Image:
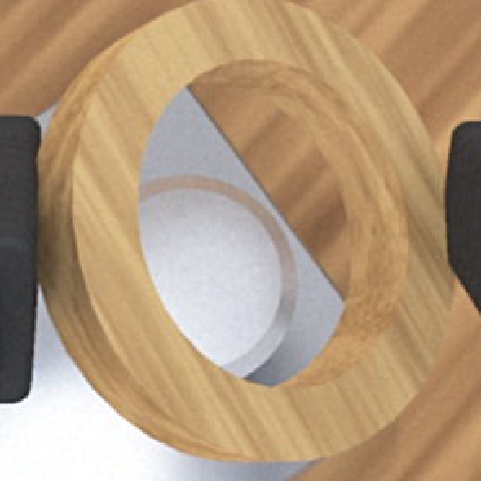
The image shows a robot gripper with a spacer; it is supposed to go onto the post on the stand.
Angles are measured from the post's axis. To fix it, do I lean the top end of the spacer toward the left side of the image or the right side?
Left side
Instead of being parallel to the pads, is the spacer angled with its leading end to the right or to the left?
left
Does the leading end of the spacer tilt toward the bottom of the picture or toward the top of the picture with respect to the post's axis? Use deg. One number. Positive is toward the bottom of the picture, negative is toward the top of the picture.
-0.2
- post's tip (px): (190, 278)
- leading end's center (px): (228, 234)
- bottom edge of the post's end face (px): (192, 370)
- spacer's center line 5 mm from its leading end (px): (262, 225)
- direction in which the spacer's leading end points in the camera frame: [-0.48, 0.19, 0.86]
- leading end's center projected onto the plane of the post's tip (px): (199, 279)
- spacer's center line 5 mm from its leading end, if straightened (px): (235, 223)
